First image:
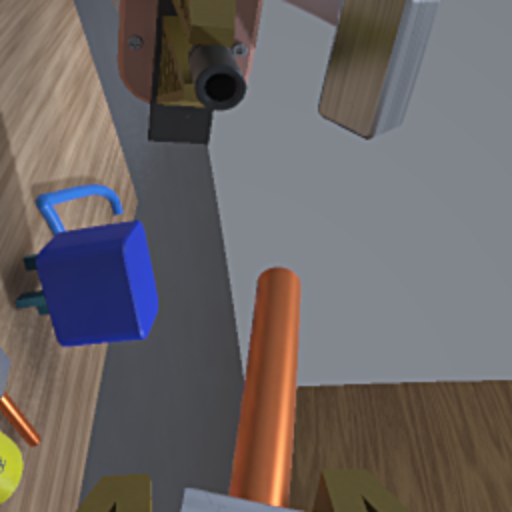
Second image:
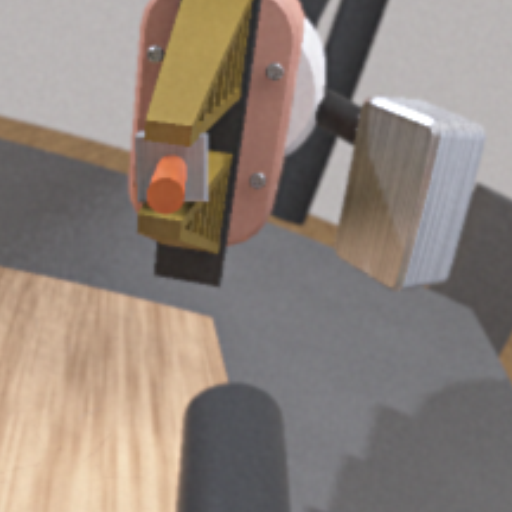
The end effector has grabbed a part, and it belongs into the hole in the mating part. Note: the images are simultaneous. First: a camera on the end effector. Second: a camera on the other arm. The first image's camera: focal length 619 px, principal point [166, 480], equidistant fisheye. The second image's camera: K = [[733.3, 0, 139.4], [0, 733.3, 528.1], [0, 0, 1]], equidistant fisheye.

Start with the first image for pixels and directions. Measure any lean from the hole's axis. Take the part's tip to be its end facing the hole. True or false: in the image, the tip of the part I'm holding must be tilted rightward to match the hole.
False

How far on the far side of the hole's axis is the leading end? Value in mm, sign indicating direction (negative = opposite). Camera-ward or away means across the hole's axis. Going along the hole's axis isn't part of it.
11.4

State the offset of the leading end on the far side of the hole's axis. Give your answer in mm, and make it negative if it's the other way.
11.4

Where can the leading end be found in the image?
[278, 285]

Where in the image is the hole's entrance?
[220, 88]

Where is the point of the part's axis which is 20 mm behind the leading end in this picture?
[270, 384]

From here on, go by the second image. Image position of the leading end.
[165, 196]

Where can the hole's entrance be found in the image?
[233, 421]

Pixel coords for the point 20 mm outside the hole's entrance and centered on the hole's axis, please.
[232, 325]

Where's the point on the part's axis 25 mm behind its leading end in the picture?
[169, 177]

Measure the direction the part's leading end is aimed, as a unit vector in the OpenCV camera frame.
[-0.07, 0.57, -0.82]

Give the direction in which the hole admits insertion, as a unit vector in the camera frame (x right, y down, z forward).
[-0.09, 0.72, -0.69]

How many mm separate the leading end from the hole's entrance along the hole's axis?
54.9 mm

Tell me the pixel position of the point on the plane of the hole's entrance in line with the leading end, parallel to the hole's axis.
[130, 384]

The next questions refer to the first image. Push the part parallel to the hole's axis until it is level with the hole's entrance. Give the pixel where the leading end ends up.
[234, 136]

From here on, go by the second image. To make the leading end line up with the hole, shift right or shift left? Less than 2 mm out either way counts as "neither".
right

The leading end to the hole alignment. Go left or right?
right

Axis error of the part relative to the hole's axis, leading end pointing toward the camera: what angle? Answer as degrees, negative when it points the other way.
12

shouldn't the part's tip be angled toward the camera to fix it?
no
